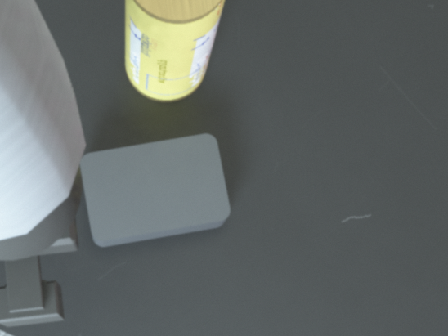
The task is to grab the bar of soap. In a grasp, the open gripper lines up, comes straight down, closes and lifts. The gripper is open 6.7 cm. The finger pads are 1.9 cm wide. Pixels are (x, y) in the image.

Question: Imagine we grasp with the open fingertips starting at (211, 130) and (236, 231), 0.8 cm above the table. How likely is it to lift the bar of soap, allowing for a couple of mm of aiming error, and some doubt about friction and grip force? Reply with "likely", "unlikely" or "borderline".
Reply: borderline
